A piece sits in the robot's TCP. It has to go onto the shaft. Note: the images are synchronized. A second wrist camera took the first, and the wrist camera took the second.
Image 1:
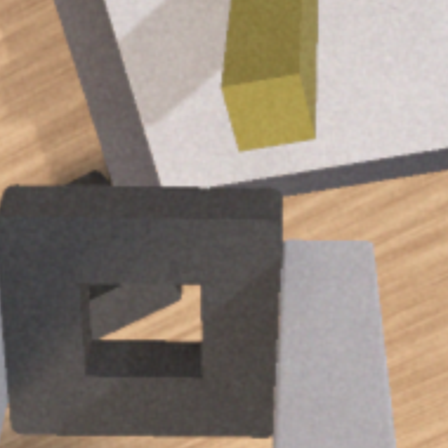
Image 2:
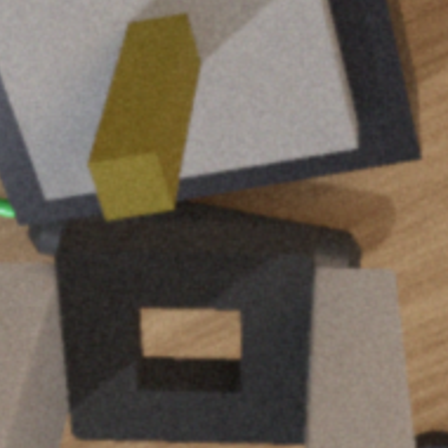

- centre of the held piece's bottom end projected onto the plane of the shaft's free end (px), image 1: [172, 131]
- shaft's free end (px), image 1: [268, 113]
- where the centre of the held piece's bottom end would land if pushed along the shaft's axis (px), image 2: [215, 170]
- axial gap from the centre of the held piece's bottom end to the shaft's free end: 21.6 mm
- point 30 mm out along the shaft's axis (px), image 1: [252, 352]
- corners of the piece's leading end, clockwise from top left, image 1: [2, 181], [283, 185], [282, 400], [20, 396]
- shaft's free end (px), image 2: [130, 186]
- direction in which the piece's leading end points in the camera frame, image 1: [0.00, -0.43, 0.90]
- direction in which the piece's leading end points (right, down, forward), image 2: [0.01, -0.46, 0.89]
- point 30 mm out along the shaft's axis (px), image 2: [78, 405]
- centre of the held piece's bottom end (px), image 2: [192, 317]
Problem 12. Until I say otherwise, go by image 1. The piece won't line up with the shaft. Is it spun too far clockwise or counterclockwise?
It's spun 12.6° too far clockwise.
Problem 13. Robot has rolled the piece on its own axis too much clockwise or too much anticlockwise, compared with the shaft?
clockwise
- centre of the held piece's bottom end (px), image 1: [147, 294]
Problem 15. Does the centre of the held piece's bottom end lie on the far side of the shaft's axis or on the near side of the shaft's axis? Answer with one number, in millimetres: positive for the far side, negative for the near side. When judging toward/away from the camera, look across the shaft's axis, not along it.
3.0
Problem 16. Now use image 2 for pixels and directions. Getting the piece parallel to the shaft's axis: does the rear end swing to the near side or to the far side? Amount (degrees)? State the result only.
near side, 0.7°
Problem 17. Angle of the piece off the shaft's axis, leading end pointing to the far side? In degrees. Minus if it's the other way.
-0.7
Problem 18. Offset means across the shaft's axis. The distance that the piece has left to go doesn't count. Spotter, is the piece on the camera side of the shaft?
Yes
